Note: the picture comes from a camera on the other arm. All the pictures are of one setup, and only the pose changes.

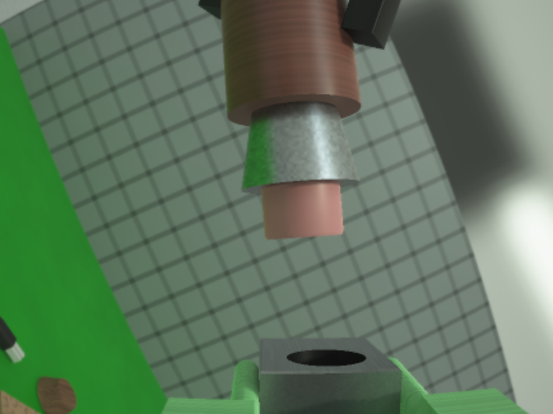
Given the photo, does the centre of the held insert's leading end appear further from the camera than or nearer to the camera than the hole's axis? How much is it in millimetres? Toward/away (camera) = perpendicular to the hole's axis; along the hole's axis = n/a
7 mm nearer
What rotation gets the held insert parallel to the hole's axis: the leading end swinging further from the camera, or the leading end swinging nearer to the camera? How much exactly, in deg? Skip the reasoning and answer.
1 deg nearer
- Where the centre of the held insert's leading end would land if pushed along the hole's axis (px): (302, 364)
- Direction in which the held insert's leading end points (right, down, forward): [0.07, 0.99, -0.08]

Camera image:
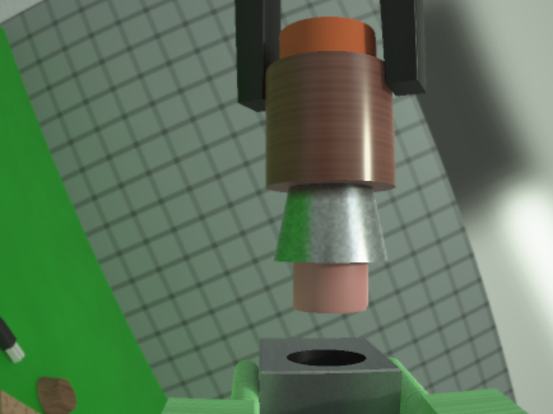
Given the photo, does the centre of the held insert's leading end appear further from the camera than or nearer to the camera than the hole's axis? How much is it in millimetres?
2 mm nearer
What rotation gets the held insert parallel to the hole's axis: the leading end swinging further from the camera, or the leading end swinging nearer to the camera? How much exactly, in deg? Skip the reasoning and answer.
0 deg
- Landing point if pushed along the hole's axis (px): (329, 358)
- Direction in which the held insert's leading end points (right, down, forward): [-0.01, 1.00, -0.09]

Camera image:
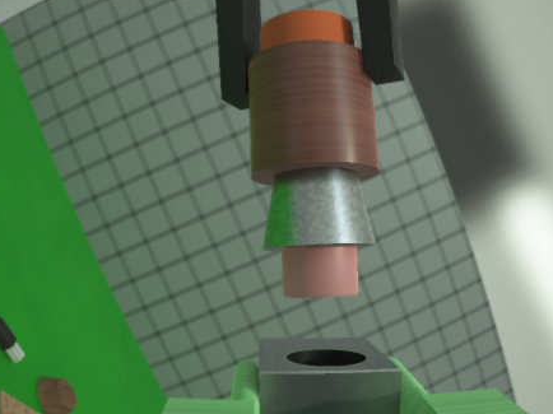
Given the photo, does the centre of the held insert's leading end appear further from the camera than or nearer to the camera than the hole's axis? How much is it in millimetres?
2 mm nearer
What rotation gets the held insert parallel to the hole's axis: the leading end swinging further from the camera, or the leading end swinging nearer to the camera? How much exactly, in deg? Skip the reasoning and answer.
3 deg further
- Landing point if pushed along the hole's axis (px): (319, 359)
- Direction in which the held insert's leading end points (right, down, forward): [0.03, 0.99, -0.15]

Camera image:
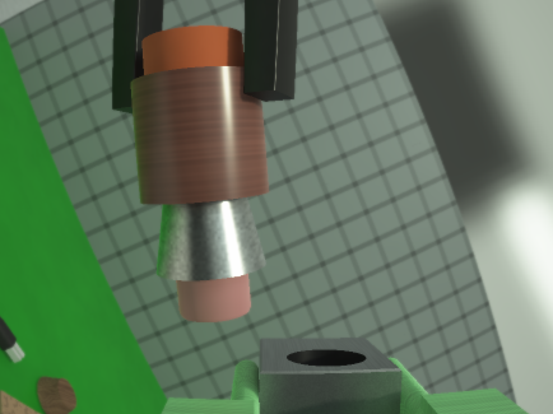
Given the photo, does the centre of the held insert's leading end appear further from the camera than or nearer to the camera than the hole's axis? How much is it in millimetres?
4 mm further
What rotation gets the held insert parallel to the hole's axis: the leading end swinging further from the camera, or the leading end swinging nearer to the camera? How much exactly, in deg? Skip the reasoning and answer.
10 deg nearer
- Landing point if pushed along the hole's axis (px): (215, 353)
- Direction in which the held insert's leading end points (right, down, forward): [0.08, 0.99, 0.08]

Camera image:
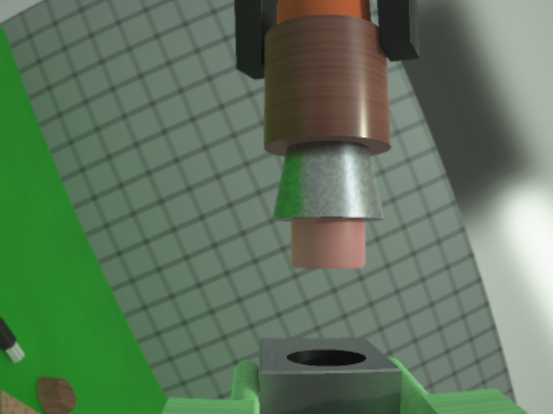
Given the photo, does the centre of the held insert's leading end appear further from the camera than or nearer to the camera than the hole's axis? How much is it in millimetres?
0 mm
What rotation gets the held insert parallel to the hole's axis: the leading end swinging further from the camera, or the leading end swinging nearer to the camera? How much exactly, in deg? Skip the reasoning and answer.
0 deg
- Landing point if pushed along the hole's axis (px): (326, 357)
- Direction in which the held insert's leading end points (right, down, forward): [-0.01, 1.00, -0.09]

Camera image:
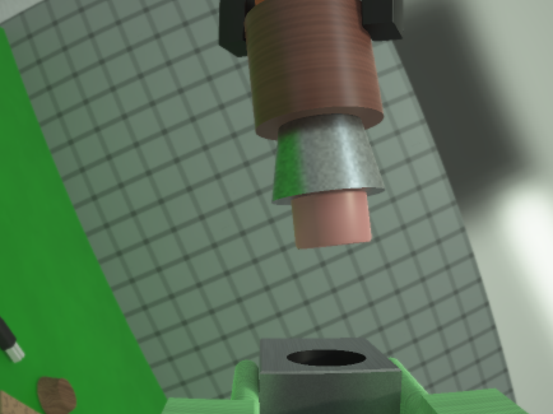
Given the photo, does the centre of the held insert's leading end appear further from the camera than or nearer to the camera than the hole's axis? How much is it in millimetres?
4 mm nearer
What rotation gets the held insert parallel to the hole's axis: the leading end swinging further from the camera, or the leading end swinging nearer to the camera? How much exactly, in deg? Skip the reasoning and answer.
1 deg further
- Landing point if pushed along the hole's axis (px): (332, 360)
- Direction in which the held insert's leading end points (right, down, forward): [0.10, 0.99, -0.12]

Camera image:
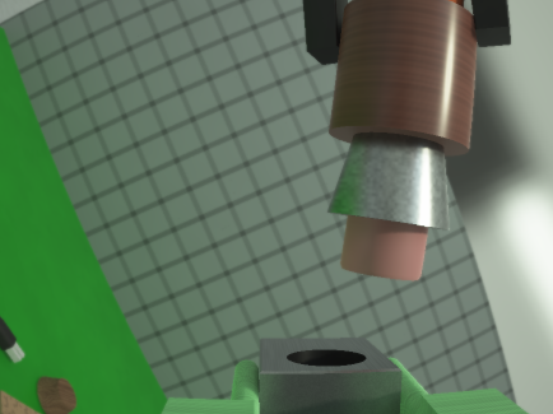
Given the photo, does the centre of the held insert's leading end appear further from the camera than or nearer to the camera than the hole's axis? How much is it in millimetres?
11 mm nearer
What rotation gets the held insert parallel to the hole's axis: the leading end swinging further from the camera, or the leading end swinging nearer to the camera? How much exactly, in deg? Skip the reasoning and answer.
2 deg nearer
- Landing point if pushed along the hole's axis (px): (377, 369)
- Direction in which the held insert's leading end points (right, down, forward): [-0.15, 0.99, -0.02]

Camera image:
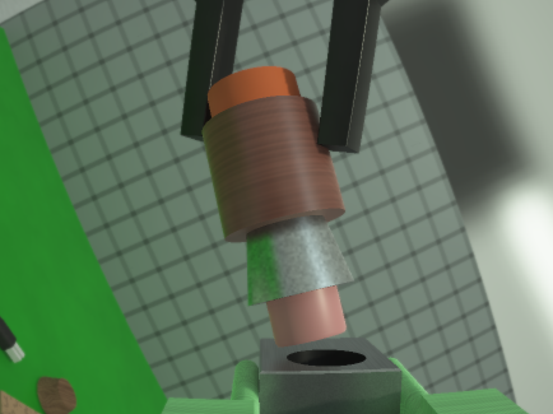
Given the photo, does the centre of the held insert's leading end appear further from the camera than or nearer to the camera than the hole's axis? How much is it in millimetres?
2 mm further
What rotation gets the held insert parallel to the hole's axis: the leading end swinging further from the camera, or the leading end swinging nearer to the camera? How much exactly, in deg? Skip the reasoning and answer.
6 deg further
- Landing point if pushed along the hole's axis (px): (311, 355)
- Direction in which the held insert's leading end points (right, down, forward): [0.22, 0.95, -0.21]
